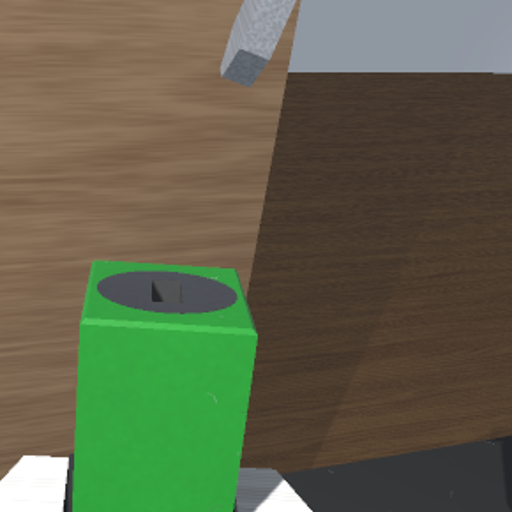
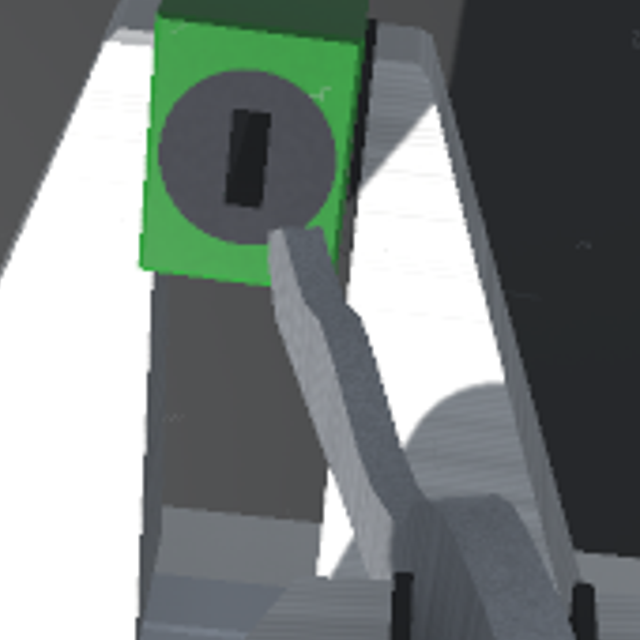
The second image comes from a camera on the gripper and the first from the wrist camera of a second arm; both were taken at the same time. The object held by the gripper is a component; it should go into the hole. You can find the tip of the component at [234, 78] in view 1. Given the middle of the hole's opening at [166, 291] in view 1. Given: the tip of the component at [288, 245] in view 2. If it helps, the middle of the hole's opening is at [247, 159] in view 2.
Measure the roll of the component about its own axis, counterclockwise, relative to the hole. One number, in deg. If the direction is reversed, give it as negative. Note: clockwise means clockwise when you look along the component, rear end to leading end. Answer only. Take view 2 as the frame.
+3

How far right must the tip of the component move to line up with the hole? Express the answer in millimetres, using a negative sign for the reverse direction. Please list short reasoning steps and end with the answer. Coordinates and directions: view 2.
Leading end at [288, 245], hole at [247, 159]
Gap along the axis ≈ 17.9 mm
Pushed straight in, it lands at [303, 164]
Its miss has a component of 55.5 px right
Scale that way ≈ 14.1 px/mm
Offset = 55.5 / 14.1 = 3.9 mm
=> -3.9

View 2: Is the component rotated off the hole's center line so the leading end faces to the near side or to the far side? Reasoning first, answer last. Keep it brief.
Leading end at [288, 245]
30 mm back along its center line: [408, 553]
If it were straight, that would be at [252, 439]
The difference has a component of 91.8 px to the far side
At about 17.72 px/mm, that's 91.8 / 17.72 = 5.2 mm
Its rear end leans asin(5.2 / 30) = 10° that way, so its leading end points to the near side
=> near side

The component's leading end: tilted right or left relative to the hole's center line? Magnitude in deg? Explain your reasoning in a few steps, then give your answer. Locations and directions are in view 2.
Leading end at [288, 245]
30 mm back along its center line: [408, 553]
If it were straight, that would be at [252, 439]
The difference has a component of 182.4 px right
At about 19.59 px/mm, that's 182.4 / 19.59 = 9.3 mm
Its rear end leans asin(9.3 / 30) = 18° that way, so its leading end points left
=> left, 18°
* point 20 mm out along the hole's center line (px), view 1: [188, 47]
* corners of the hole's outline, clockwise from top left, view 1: [151, 279], [180, 281], [183, 304], [151, 301]
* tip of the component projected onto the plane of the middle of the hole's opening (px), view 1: [210, 293]
